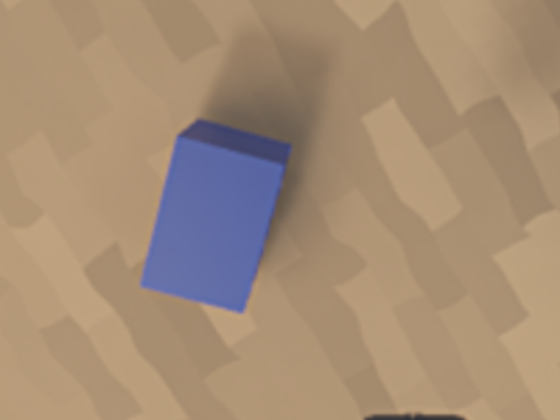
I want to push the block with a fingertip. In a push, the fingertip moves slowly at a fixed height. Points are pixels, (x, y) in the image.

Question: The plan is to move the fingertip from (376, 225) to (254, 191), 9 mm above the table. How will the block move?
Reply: It slides, and turns counterclockwise by about 25° (seen from above).
